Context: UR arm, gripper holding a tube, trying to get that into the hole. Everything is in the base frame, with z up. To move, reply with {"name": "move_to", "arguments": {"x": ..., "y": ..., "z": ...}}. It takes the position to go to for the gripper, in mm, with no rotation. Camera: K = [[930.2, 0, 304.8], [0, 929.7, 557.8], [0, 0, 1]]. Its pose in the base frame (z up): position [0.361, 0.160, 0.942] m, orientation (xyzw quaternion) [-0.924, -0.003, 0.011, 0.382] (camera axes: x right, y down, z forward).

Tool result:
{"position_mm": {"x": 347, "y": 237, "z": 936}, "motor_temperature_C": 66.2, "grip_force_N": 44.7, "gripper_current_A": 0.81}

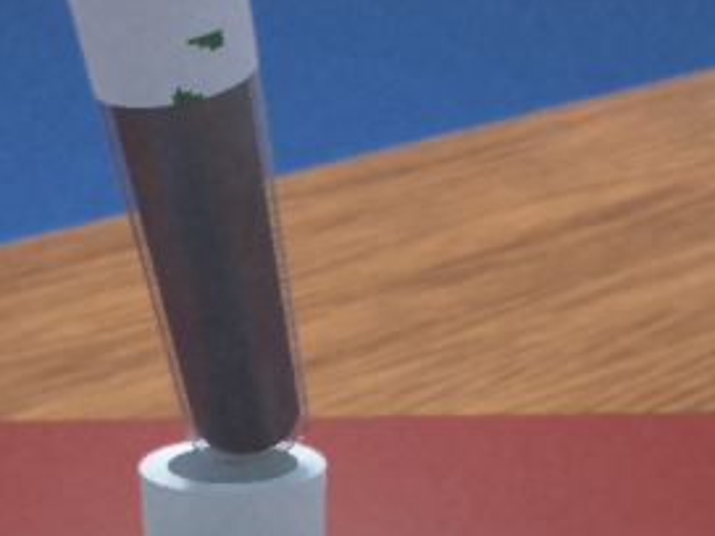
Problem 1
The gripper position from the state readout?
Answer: {"x": 347, "y": 237, "z": 936}
